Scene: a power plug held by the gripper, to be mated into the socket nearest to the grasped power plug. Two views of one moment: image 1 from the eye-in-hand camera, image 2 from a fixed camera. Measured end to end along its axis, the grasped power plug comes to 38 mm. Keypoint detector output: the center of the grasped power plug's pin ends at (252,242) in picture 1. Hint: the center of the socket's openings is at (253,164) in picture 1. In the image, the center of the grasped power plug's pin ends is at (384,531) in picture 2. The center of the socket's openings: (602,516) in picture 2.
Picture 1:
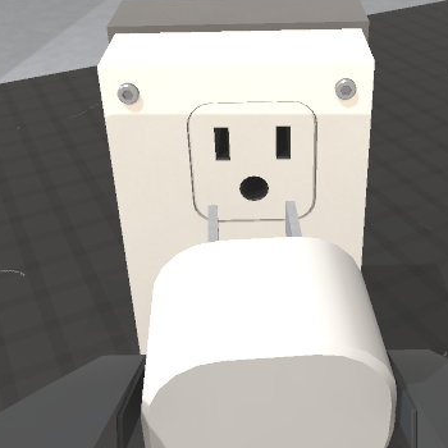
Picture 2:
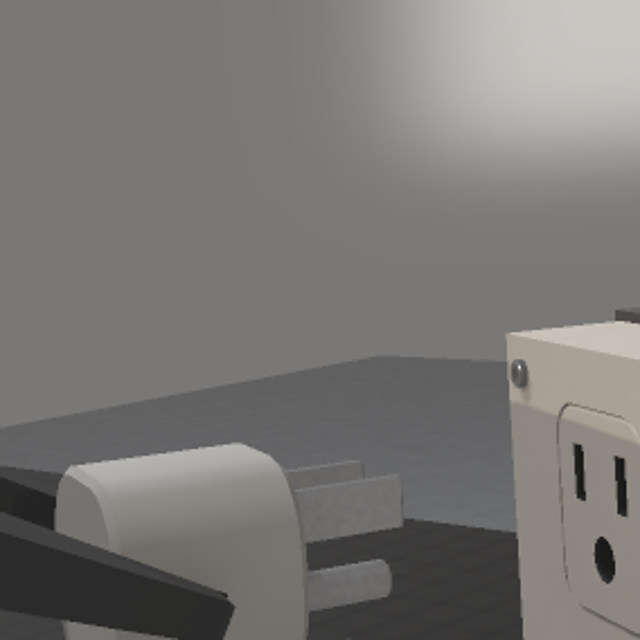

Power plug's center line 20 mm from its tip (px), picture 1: (260,324)
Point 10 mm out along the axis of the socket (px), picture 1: (253,189)
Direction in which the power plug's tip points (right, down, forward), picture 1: [-0.08, -0.50, 0.86]
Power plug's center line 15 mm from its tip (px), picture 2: (272,550)
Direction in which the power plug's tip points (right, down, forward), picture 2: [0.88, -0.04, 0.47]
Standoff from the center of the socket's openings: 31 mm
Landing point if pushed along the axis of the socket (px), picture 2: (601,497)
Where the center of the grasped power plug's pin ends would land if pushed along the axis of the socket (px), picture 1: (253,154)
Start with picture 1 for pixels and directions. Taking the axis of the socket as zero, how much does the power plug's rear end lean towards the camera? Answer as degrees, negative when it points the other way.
0
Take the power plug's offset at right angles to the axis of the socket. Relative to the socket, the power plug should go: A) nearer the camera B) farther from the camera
B
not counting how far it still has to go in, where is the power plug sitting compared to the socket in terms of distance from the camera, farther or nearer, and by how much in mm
nearer, 3 mm
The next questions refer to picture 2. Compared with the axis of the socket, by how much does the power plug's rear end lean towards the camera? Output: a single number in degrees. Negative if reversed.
4
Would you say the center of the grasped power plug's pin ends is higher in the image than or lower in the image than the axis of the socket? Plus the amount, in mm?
3 mm higher
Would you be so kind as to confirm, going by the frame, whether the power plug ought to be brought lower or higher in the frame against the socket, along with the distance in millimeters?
Lower, 3 mm
